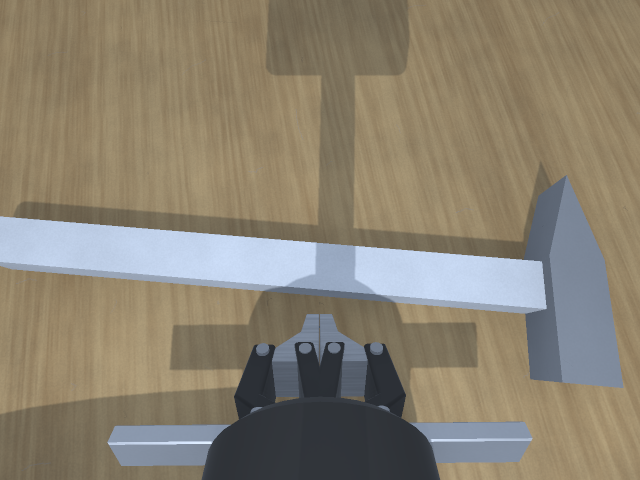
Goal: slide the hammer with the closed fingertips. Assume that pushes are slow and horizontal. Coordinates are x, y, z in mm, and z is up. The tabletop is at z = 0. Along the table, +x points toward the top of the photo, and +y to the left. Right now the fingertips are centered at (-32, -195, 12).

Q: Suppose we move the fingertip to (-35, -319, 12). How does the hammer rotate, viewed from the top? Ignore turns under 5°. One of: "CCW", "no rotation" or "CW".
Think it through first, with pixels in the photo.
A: The push goes from (319, 331) to (617, 340).
In the photo, it goes mostly right.
The center of mass is at (515, 291).
The push's line passes below the center of mass.
Pushing right, below the center of mass, turns it counterclockwise.
Answer: CCW
